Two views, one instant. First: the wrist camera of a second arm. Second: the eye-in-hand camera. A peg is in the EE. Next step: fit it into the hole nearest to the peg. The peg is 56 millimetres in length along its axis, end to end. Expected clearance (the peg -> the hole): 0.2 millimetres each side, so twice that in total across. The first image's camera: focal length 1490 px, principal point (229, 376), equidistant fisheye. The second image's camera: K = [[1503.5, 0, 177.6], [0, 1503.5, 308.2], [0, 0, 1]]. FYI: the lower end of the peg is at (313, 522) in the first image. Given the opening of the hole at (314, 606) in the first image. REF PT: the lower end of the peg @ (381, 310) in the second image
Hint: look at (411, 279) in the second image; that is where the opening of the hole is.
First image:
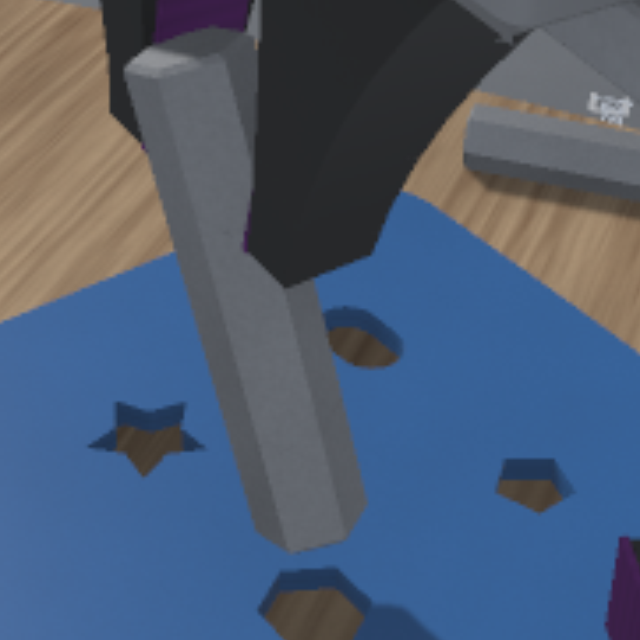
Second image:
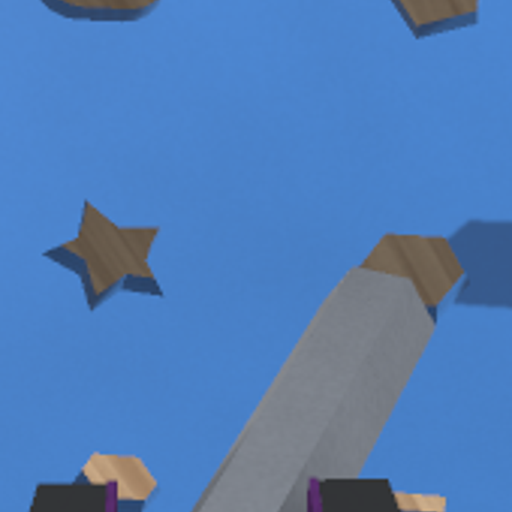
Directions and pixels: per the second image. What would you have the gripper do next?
Tilt the peg's back end 17.1° right and 4.4° to the near side, pivoting on its leading end. Shift the peg 3 mm right and 2 mm to the far side. Then slide it straight in.
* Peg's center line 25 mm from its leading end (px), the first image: (261, 328)
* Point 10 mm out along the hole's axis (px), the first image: (318, 546)
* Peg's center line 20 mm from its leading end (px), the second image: (316, 422)
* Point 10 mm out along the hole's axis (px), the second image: (410, 326)
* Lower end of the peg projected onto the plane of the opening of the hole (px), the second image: (383, 263)
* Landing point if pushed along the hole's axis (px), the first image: (310, 582)
